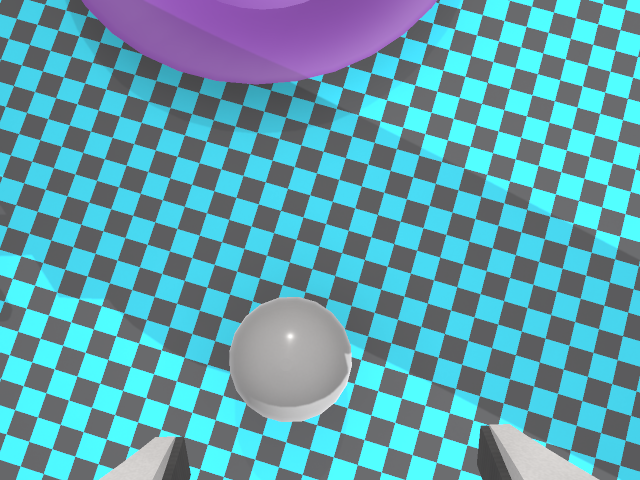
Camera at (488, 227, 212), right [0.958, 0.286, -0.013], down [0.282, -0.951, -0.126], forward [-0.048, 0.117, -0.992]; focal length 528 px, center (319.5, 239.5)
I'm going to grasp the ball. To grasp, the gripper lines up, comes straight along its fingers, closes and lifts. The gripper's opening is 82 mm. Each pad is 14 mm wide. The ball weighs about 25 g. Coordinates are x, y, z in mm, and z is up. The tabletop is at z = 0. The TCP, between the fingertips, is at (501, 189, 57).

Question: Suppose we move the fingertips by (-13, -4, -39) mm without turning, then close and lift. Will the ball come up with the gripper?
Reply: No

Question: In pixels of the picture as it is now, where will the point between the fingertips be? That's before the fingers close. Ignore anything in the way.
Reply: (292, 421)

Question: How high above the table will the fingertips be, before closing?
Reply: 18 mm

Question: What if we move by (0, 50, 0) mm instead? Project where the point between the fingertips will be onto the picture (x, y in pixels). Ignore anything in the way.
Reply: (380, 280)
